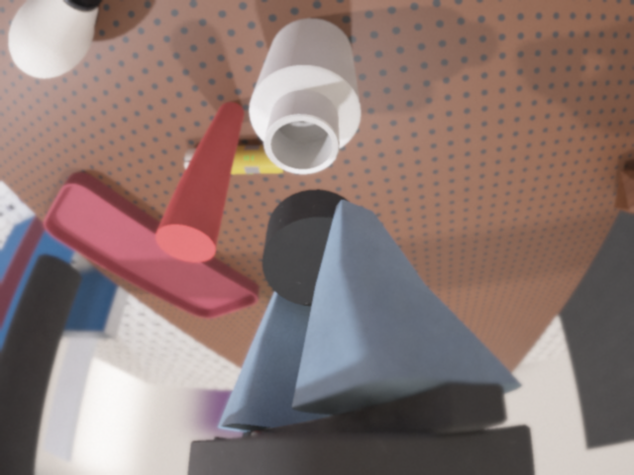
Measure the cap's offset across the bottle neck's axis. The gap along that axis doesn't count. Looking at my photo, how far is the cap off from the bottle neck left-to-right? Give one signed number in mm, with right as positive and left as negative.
+6.3 mm
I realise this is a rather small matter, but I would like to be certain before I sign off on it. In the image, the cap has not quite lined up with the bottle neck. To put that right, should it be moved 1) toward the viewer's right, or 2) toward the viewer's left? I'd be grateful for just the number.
2
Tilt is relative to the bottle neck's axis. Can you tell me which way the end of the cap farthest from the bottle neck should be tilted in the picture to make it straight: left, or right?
Left
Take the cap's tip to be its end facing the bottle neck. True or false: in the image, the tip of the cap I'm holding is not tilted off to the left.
False
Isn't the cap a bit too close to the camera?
No
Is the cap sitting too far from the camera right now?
Yes
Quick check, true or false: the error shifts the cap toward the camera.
False
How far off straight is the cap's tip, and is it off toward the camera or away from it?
21°, away from the camera
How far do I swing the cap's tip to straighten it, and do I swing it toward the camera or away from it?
21°, toward the camera
